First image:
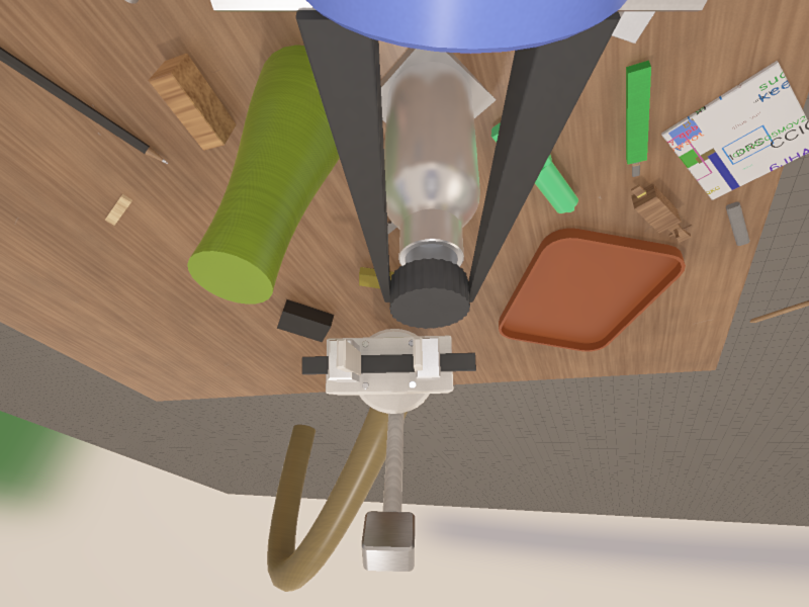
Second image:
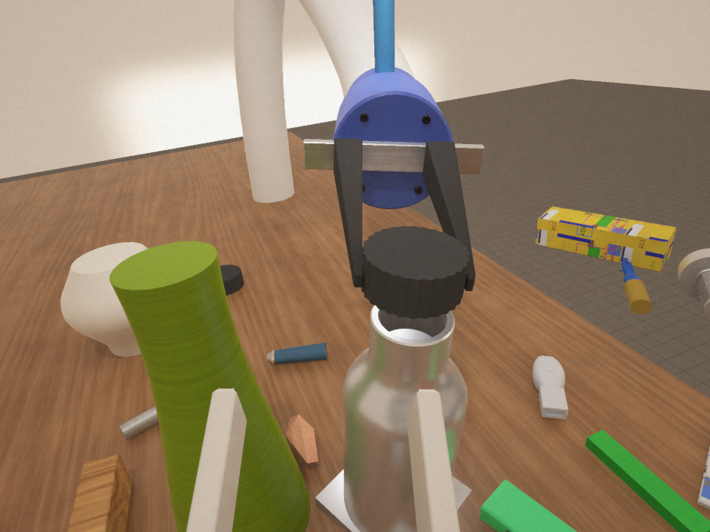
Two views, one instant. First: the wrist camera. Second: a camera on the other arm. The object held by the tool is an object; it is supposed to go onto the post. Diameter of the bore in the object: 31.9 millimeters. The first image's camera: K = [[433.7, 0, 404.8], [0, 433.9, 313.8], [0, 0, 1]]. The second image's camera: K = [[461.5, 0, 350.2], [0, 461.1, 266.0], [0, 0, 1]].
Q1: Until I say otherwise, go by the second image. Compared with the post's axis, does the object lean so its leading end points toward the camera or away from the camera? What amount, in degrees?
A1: Toward, 1.3°
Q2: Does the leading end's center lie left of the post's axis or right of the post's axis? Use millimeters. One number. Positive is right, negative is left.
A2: -1.4
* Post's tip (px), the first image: (431, 260)
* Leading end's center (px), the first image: (428, 281)
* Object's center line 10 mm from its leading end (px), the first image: (429, 300)
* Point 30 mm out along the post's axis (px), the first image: (431, 316)
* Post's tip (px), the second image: (412, 316)
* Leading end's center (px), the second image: (411, 287)
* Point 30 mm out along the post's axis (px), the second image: (419, 245)
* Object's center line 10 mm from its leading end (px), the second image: (414, 263)
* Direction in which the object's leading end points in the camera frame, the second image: [-0.03, 0.84, 0.53]
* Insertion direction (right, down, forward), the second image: [-0.01, 0.83, 0.55]
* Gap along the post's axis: 12.5 mm
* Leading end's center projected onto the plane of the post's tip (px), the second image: (408, 314)
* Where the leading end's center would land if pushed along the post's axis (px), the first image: (428, 259)
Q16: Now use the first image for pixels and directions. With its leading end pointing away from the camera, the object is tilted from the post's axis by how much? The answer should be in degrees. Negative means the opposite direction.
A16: 1.1
